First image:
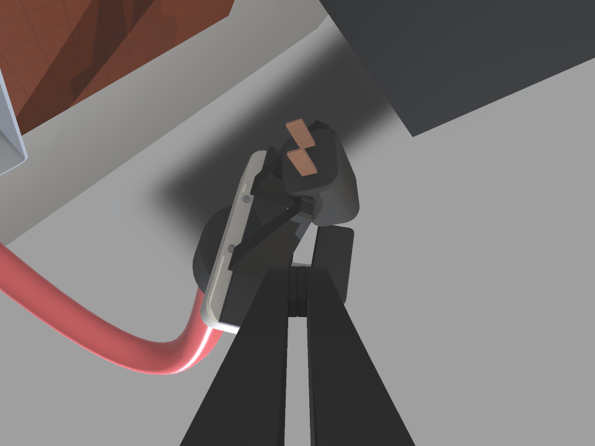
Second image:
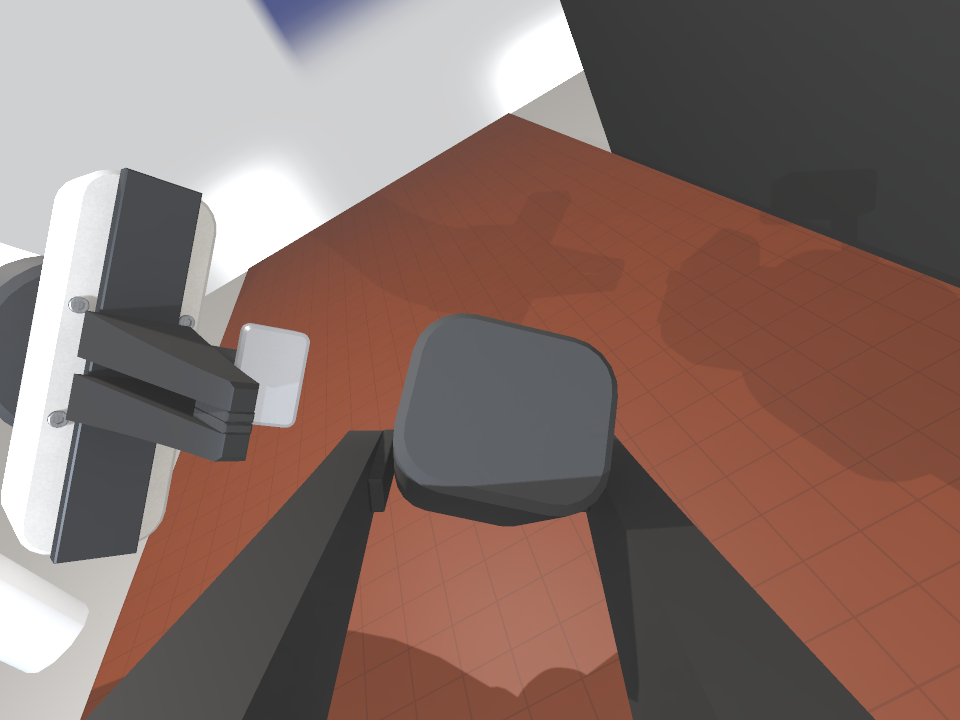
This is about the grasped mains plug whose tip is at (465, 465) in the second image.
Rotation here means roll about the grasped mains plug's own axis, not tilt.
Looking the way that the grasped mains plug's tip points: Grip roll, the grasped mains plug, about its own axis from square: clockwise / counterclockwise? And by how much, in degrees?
clockwise, 11 degrees
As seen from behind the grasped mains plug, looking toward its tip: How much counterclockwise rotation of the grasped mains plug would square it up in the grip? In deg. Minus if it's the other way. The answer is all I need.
+11
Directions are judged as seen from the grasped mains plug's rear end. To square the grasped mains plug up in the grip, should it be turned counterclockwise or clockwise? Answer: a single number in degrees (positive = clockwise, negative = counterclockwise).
-11
